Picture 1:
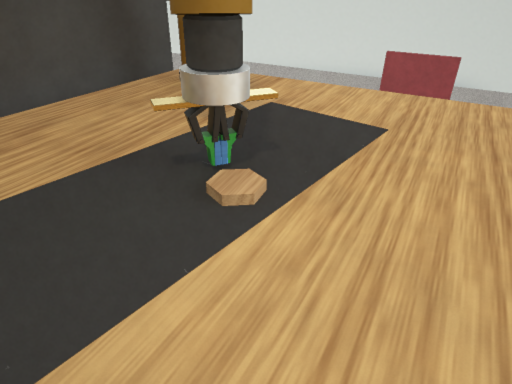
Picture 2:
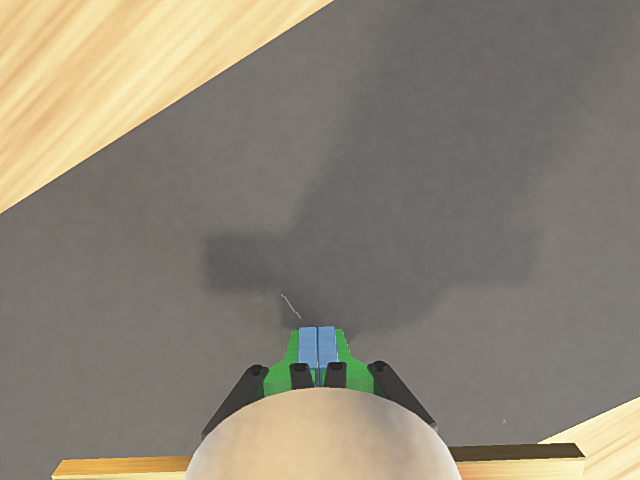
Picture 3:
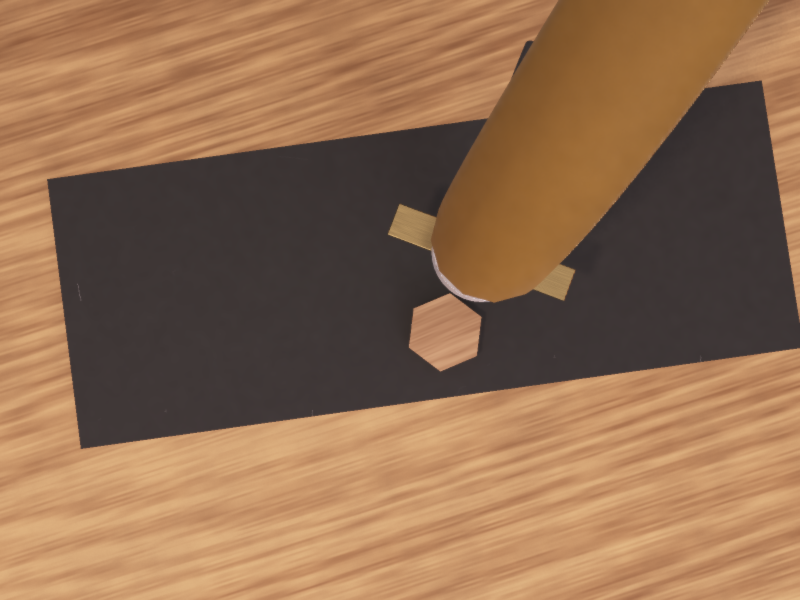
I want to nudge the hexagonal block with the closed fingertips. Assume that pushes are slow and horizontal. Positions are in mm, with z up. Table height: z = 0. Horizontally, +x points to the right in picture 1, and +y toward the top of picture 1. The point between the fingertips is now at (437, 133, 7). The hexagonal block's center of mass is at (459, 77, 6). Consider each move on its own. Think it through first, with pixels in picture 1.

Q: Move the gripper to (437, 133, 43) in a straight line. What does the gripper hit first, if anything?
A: Path of the gripper's tip: (219, 161) to (217, 131)
Height above the table: 7 mm to 43 mm
Nothing is in the way.
Answer: Nothing

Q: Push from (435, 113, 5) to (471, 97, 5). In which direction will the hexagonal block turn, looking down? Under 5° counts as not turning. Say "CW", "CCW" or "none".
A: Center of mass: (236, 186)
Path: (216, 171) to (248, 178)
Looking along the push, its line passes 23 mm left of the center of mass.
Pushing on the left turns it clockwise.
Answer: CW
